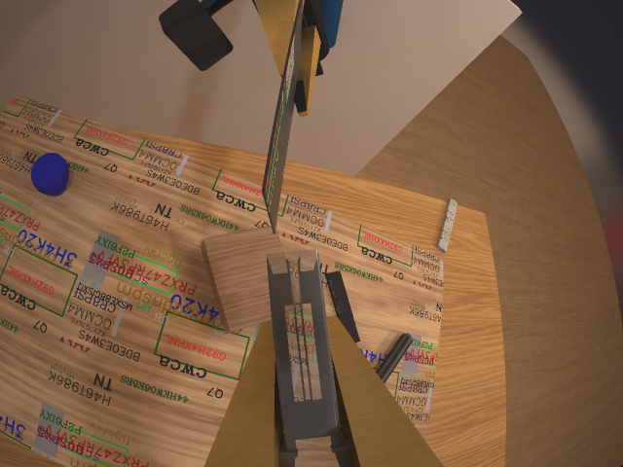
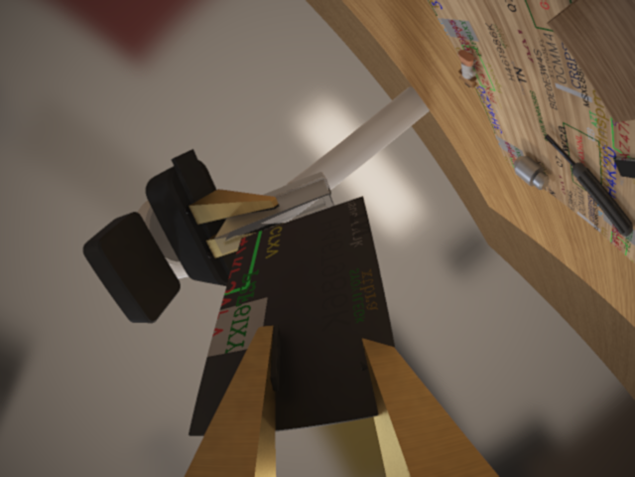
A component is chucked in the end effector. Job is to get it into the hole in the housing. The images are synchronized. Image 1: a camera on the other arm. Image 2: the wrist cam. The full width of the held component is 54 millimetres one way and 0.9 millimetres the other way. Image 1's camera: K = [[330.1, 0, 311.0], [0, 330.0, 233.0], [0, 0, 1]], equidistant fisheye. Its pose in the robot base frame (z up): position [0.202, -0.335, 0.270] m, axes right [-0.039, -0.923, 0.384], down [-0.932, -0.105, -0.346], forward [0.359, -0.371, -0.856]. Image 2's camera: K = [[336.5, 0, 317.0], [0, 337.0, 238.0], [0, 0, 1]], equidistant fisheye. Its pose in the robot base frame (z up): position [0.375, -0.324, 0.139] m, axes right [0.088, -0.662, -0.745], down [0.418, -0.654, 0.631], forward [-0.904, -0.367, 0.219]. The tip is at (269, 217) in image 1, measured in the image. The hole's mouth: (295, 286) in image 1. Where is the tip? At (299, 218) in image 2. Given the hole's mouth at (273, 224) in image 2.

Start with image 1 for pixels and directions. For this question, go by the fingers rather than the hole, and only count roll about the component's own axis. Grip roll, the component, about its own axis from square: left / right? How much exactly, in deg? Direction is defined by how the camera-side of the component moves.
right, 19°

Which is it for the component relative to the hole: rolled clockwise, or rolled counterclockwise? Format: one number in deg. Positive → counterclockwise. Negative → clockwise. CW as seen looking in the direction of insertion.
2

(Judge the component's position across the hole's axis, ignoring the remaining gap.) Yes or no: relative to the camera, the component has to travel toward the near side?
Yes

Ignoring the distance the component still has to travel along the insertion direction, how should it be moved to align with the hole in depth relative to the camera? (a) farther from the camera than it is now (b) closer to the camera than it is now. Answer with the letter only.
b

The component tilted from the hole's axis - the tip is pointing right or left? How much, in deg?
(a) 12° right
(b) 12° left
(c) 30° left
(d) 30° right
b

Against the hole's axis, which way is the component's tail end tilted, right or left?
right

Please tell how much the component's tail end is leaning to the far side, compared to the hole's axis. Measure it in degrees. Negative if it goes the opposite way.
-9

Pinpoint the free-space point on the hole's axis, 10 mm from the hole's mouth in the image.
(292, 252)

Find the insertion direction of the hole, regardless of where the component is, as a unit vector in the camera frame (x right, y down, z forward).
[0.11, 0.93, -0.36]

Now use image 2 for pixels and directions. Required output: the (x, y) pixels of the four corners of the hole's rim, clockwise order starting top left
(225, 242), (323, 203), (324, 206), (226, 244)

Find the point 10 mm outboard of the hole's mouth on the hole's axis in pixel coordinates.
(272, 231)

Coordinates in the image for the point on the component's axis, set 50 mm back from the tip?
(291, 311)

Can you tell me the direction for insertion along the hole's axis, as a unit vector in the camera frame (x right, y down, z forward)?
[-0.06, -0.35, 0.93]

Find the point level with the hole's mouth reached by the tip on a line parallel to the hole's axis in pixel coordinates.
(298, 200)

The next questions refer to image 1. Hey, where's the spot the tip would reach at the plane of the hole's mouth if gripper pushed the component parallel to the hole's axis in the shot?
(276, 299)

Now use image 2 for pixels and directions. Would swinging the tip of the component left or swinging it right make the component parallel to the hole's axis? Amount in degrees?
left, 2°

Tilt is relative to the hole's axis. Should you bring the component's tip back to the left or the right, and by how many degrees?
The left, 2°
